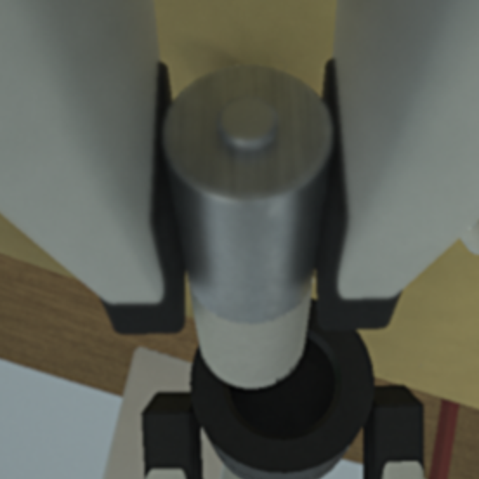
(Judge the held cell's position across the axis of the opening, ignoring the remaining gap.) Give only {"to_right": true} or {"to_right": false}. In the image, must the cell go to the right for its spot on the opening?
{"to_right": true}
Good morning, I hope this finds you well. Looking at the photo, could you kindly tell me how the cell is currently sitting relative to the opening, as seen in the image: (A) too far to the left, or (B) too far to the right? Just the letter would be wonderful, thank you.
A
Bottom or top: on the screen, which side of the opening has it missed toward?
top
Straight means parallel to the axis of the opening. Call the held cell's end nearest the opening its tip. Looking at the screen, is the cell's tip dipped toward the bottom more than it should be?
Yes
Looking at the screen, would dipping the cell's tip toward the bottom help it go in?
No
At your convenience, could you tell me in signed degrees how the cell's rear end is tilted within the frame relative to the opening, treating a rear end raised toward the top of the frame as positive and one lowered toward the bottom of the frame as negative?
+5.8°
